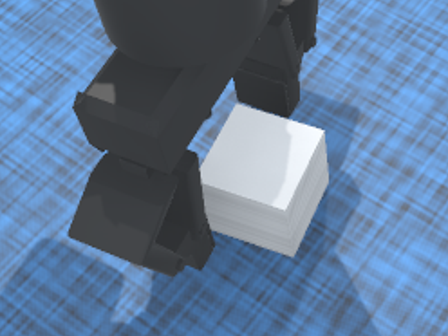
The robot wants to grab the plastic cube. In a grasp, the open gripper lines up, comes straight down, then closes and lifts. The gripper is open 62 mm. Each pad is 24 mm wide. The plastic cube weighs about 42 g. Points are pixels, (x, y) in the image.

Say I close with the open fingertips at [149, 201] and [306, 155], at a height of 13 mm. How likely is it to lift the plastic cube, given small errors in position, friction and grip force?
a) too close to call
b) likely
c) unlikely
c
